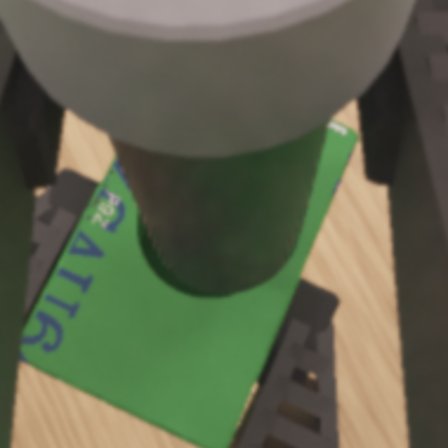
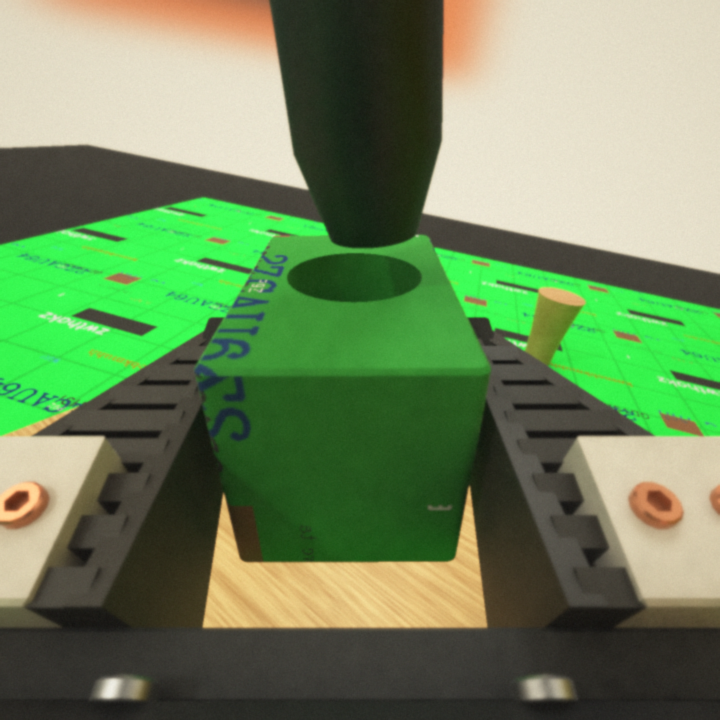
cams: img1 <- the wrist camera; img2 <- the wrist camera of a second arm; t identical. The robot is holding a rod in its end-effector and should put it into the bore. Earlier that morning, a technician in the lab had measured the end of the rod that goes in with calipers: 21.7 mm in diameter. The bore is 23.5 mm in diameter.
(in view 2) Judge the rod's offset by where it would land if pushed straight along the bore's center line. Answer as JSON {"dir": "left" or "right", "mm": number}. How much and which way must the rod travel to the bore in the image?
{"dir": "left", "mm": 3}
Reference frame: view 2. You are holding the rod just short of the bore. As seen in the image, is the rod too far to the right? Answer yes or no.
Yes
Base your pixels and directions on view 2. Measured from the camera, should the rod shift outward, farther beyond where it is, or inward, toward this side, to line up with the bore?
Outward
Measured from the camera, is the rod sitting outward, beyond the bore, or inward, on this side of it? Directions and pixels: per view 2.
Inward
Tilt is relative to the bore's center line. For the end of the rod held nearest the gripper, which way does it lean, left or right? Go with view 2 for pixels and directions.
left
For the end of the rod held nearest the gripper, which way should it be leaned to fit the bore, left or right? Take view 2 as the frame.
right
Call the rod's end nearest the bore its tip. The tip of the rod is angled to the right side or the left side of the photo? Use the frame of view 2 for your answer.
It is angled to the right side.
